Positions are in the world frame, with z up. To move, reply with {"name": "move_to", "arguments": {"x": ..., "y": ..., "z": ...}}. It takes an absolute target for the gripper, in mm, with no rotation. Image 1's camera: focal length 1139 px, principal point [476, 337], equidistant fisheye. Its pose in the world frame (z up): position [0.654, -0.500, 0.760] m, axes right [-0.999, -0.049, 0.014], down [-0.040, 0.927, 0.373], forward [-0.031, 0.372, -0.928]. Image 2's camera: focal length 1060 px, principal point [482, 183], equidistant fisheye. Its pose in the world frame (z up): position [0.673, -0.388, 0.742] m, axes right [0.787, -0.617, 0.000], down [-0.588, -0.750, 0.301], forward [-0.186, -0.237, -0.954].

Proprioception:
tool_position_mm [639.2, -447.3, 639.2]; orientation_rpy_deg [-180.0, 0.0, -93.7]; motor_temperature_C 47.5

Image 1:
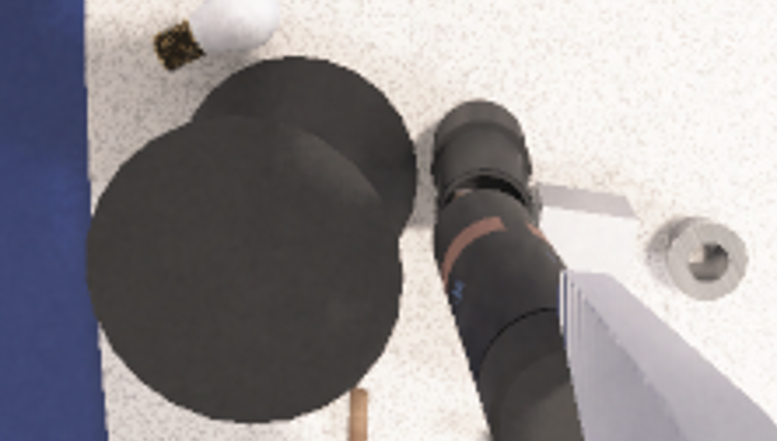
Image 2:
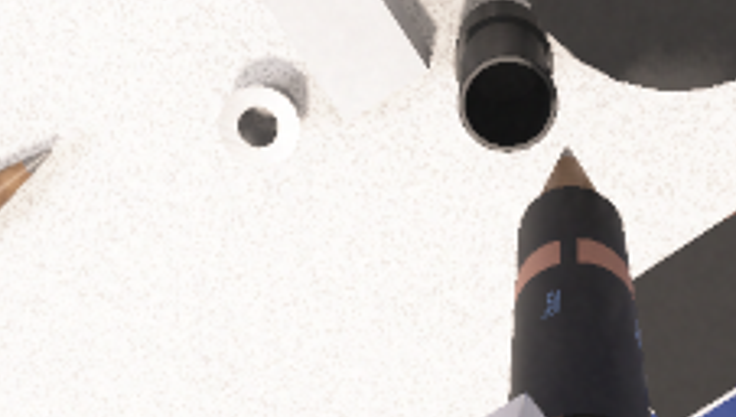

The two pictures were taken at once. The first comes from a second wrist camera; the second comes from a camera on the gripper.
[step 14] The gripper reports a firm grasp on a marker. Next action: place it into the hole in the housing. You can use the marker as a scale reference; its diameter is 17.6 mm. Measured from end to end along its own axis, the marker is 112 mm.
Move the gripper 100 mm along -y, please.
{"name": "move_to", "arguments": {"x": 639.2, "y": -547.3, "z": 639.2}}
